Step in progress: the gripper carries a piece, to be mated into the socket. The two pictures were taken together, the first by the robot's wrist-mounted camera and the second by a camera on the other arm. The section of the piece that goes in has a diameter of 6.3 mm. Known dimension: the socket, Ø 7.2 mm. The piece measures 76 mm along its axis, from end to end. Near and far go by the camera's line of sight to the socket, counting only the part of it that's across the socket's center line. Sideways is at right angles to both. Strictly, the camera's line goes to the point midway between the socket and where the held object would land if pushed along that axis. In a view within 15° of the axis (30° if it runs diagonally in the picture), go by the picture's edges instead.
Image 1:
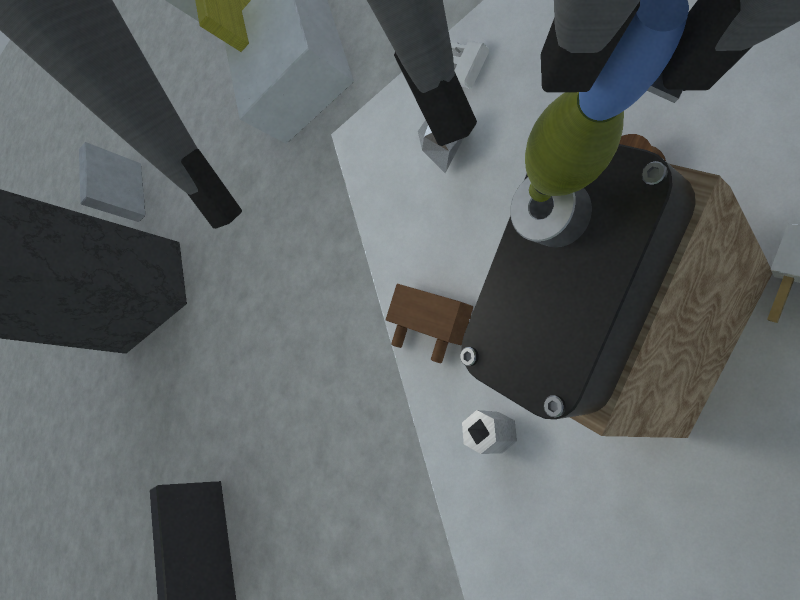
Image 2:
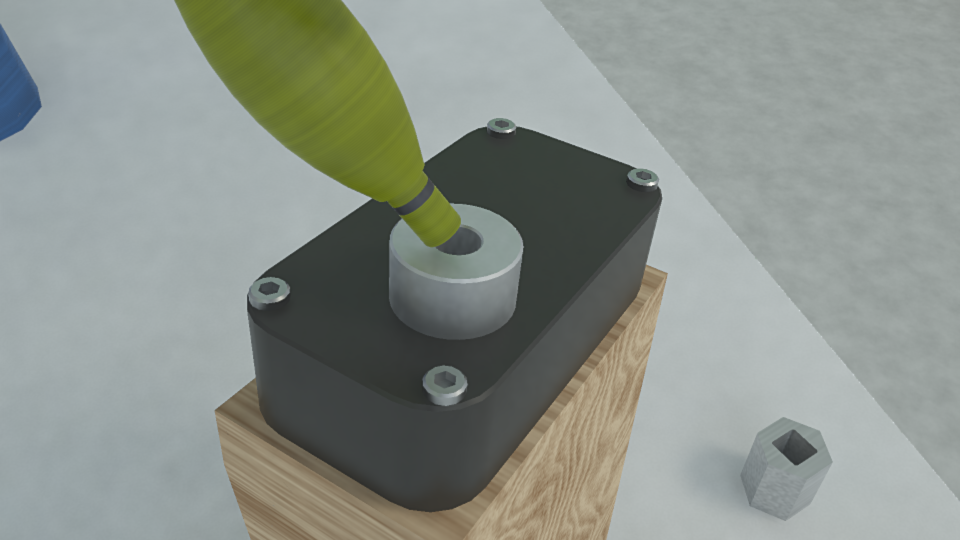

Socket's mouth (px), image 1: (540, 205)
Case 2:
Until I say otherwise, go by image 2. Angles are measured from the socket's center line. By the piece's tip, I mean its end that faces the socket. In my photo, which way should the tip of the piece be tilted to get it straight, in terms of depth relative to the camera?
Away from the camera
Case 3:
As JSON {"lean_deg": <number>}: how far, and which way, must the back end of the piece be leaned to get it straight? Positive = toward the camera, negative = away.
{"lean_deg": 3}
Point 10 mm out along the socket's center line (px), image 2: (461, 180)
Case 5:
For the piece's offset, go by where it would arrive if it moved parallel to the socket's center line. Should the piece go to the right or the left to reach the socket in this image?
The right
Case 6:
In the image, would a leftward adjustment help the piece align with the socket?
No
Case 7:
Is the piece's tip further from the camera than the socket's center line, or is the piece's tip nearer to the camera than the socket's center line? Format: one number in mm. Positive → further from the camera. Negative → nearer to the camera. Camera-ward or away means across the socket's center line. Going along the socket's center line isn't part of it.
-2.9
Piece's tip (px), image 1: (540, 190)
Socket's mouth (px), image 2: (456, 239)
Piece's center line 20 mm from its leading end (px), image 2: (351, 123)
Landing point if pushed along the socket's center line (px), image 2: (442, 250)
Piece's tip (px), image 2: (443, 231)
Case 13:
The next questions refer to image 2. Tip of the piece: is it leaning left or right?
Right.
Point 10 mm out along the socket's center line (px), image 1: (522, 197)
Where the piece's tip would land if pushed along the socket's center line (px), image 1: (546, 193)
